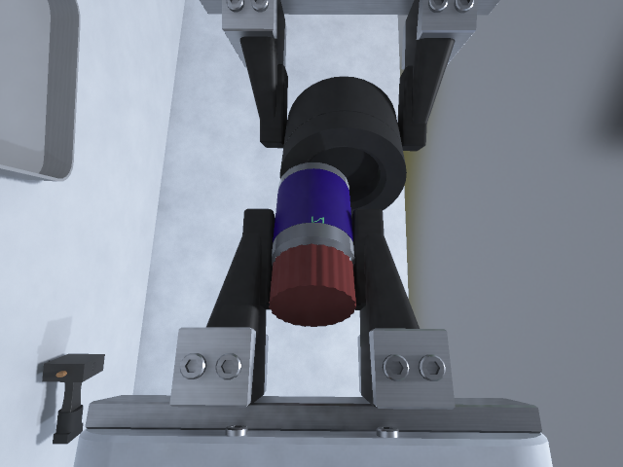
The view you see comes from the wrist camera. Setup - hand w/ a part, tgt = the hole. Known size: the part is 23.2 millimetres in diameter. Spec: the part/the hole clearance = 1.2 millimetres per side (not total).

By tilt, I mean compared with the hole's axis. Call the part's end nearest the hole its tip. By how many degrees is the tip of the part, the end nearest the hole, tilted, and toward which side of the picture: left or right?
1.6° to the left
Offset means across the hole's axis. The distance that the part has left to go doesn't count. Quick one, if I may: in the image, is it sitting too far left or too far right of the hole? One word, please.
left
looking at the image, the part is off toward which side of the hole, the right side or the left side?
the left side
